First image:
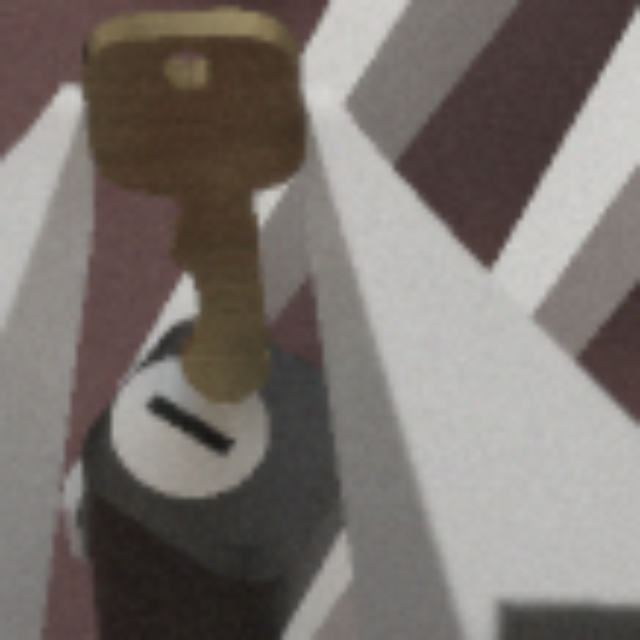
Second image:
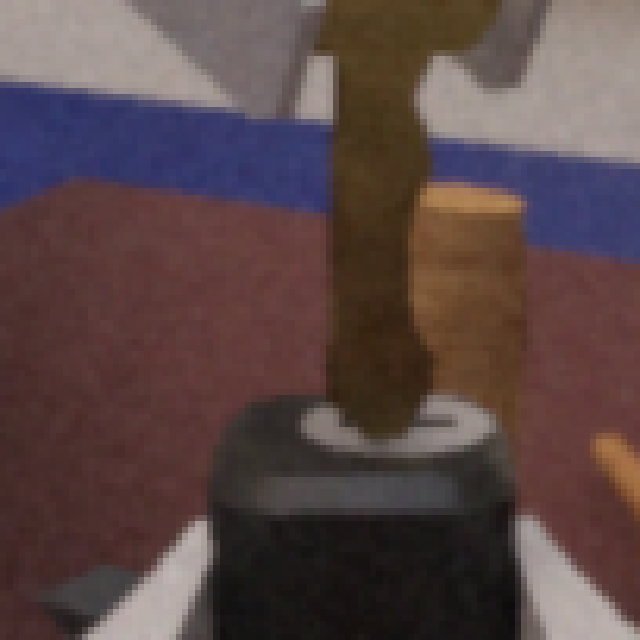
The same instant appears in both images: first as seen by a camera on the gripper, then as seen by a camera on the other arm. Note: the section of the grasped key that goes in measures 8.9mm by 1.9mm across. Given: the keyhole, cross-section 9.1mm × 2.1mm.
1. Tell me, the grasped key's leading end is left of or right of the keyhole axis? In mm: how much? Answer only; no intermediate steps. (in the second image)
1.1 mm left
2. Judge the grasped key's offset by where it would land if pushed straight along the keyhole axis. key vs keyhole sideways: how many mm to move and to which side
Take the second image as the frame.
1.1 mm, right
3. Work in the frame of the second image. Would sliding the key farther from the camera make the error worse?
No
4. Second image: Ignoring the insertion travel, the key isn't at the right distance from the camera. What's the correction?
Move it farther from the camera.
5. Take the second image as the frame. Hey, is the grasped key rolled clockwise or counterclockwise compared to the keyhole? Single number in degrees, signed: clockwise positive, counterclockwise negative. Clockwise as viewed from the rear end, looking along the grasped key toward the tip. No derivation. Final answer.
-33
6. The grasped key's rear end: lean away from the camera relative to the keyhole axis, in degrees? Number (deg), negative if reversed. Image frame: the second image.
1
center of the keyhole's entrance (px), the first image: (189, 424)
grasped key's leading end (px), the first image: (225, 393)
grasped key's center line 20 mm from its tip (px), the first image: (209, 251)
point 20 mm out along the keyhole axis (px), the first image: (183, 284)
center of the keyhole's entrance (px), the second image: (397, 423)
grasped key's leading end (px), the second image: (382, 437)
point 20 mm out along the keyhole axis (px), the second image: (390, 173)
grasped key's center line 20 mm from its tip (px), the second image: (387, 178)
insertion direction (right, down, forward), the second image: [0.05, 0.98, 0.17]
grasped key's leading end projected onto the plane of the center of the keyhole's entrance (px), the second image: (383, 442)
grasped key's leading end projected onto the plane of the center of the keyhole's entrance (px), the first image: (225, 396)
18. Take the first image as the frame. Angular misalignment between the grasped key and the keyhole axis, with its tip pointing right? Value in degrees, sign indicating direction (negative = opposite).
3
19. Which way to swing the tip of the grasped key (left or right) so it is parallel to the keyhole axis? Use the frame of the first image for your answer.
left
